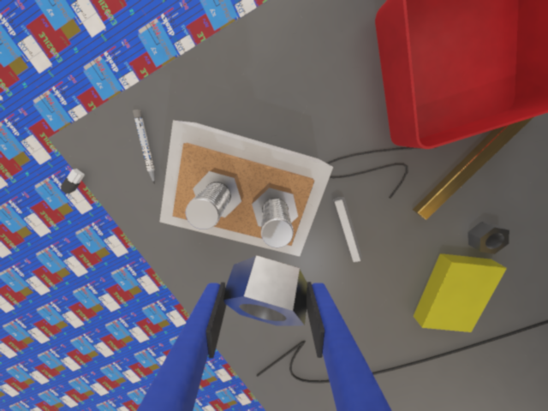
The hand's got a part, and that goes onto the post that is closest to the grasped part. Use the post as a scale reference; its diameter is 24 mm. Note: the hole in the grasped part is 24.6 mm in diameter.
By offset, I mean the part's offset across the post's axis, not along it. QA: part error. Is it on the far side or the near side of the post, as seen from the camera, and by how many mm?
Far side, 7.1 mm
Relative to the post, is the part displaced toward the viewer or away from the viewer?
Away from the viewer
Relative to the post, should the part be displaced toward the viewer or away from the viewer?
Toward the viewer
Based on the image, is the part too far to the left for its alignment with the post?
Yes
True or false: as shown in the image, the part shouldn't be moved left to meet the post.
True
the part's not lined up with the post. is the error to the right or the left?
to the left
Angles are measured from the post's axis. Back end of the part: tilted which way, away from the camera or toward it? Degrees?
Away from the camera, 31°
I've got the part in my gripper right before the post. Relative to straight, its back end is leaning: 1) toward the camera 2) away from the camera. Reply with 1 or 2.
2
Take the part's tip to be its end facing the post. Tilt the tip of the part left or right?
Left
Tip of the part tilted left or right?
Right
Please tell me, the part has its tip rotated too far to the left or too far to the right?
Too far to the right.
